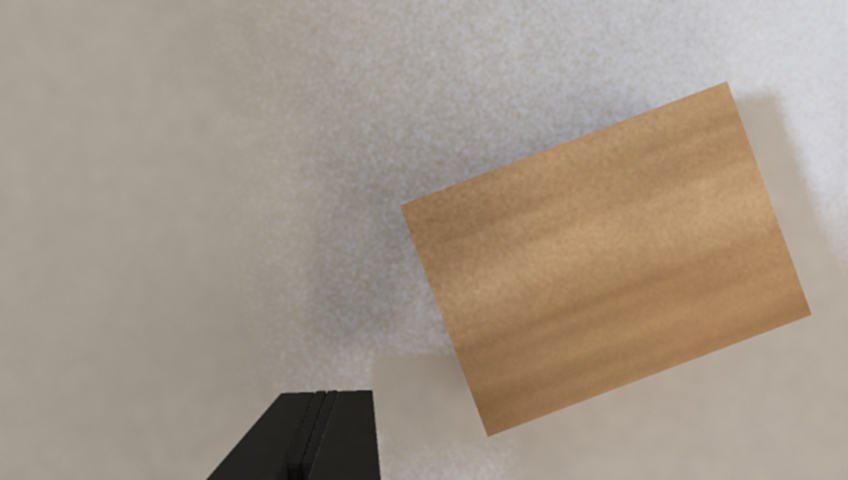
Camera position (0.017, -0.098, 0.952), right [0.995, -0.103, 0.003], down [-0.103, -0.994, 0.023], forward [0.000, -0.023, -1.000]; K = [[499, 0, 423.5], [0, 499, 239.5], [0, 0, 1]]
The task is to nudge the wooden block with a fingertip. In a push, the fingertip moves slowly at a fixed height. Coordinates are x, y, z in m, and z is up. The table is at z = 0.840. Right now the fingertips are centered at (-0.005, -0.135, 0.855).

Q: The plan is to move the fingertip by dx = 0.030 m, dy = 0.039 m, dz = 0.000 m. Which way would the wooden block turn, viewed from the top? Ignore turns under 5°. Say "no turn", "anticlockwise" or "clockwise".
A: clockwise

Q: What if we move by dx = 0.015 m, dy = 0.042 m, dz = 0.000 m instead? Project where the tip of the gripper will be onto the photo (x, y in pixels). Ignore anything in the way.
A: (385, 206)
